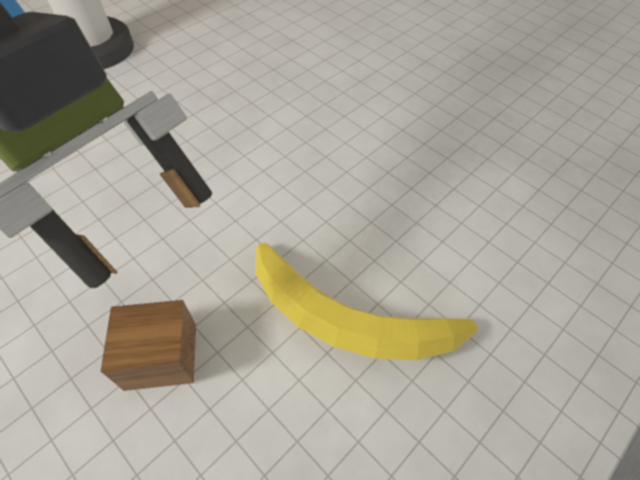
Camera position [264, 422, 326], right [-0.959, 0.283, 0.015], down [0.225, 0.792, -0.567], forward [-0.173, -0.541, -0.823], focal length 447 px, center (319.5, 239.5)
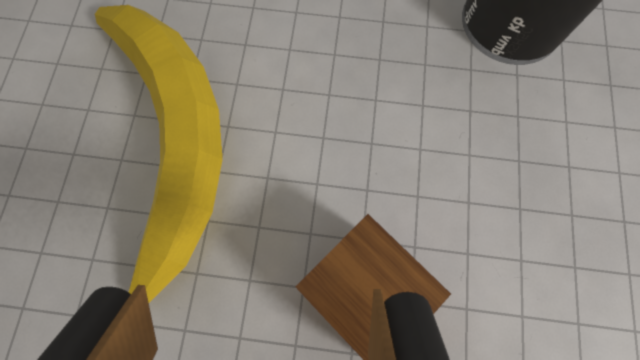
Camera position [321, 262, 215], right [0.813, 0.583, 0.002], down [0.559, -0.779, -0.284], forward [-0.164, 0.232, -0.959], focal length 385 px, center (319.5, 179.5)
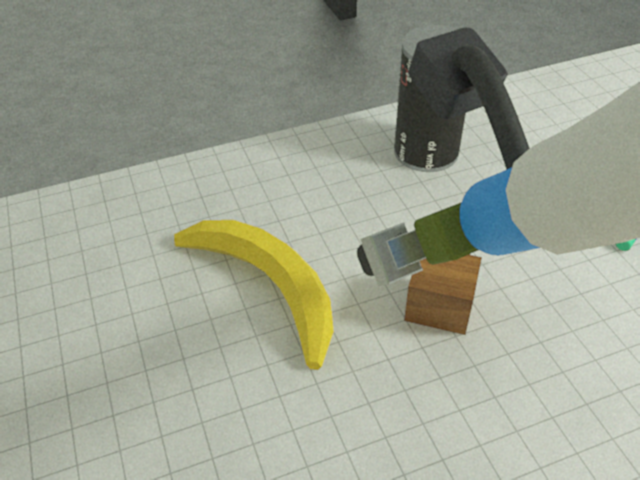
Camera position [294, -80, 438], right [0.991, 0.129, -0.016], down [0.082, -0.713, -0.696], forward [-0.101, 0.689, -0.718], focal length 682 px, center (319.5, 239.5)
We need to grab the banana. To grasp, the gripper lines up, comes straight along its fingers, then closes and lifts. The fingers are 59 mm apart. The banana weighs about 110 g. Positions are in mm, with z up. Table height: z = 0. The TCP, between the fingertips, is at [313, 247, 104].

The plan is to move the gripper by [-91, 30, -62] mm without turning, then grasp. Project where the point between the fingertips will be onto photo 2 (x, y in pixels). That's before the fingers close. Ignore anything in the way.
[169, 139]

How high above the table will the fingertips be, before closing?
43 mm

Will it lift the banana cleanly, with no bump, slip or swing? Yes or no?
No

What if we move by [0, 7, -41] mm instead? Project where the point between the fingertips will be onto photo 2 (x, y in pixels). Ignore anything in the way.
[289, 296]

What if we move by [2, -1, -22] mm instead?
[274, 322]

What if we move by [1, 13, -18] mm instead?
[296, 283]
